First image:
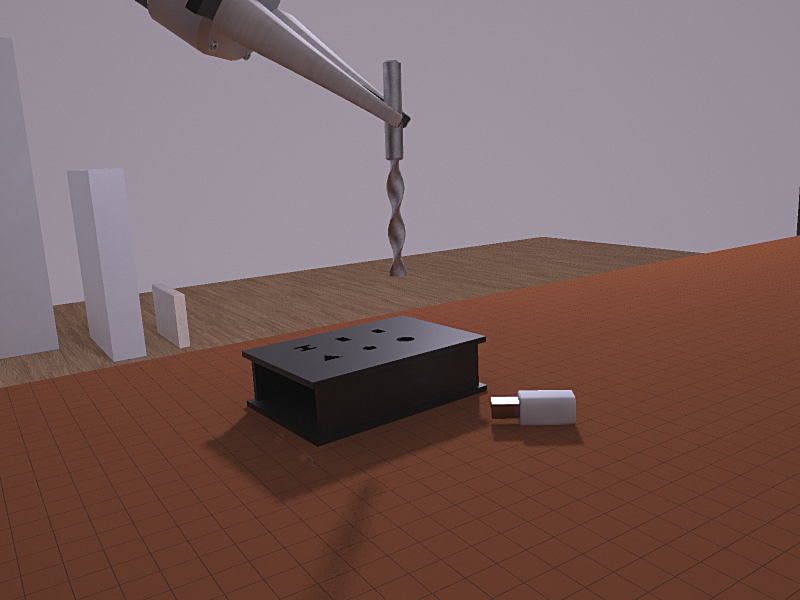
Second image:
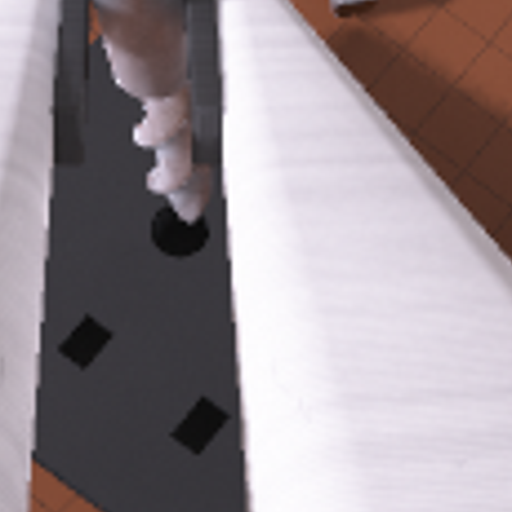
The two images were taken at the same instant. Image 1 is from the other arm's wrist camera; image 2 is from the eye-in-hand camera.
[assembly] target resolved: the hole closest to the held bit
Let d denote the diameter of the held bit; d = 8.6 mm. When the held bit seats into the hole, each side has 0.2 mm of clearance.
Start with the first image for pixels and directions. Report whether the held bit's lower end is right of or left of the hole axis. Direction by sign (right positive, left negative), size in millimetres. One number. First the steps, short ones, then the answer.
Leading end at (398, 276), hole at (405, 339)
Gap along the axis ≈ 31.3 mm
Pushed straight in, it lands at (401, 338)
Its miss has a component of 4.3 px left
Scale that way ≈ 2.04 px/mm
Offset = 4.3 / 2.04 = 2.1 mm
Answer: -2.1
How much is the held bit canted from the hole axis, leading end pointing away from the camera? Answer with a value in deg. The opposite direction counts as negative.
-5
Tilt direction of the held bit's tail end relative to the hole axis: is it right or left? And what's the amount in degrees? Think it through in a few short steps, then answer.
Leading end at (398, 276)
50 mm back along its center line: (394, 170)
If it were straight, that would be at (392, 170)
The difference has a component of 2.0 px right
At about 2.13 px/mm, that's 2.0 / 2.13 = 0.9 mm
Its tail end leans asin(0.9 / 50) = 1° that way, so its leading end points left
Answer: 1 degree right
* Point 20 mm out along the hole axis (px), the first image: (403, 299)
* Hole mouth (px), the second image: (179, 229)
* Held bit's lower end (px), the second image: (182, 194)
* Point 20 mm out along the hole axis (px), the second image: (183, 198)
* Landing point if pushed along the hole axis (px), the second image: (176, 244)
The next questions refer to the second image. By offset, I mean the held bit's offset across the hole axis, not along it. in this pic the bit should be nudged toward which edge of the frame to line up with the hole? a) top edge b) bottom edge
a
